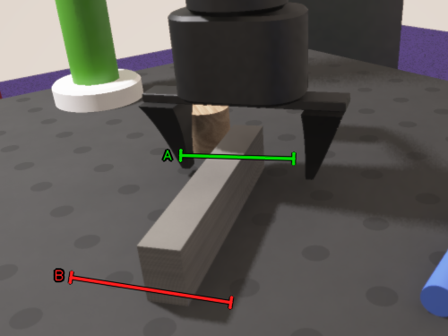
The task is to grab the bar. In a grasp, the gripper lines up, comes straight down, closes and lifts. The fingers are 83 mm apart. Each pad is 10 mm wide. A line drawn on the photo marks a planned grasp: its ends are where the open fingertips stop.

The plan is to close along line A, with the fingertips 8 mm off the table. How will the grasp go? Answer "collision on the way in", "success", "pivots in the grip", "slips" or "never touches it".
success
